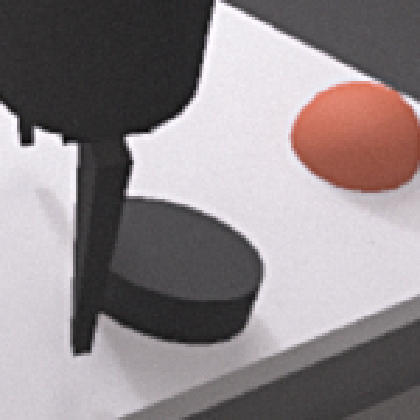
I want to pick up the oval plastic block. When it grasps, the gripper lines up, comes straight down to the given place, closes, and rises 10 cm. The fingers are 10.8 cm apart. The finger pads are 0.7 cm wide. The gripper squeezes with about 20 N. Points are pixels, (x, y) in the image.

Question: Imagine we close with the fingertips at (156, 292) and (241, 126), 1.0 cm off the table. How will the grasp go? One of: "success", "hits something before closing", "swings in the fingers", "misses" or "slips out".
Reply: hits something before closing
